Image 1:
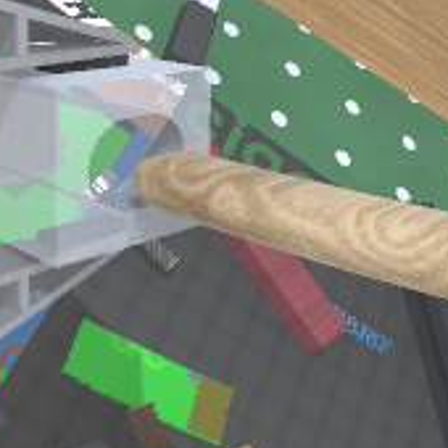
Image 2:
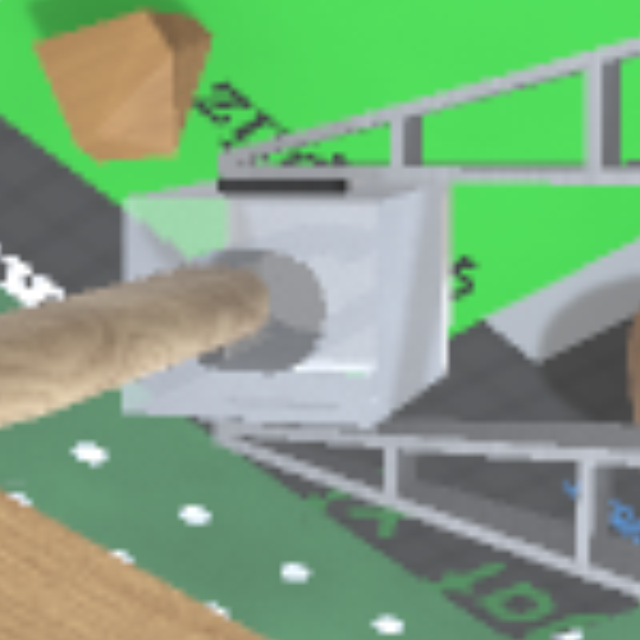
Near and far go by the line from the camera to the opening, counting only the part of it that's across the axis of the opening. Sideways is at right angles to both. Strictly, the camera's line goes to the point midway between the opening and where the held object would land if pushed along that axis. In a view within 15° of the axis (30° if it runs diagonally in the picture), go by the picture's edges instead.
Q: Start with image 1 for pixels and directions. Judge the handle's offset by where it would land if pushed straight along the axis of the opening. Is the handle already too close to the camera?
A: No
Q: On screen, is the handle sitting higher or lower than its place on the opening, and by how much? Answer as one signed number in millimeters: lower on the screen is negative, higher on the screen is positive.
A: -0.7 mm
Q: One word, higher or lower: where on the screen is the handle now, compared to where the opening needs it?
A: lower
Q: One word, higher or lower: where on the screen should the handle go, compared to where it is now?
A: higher
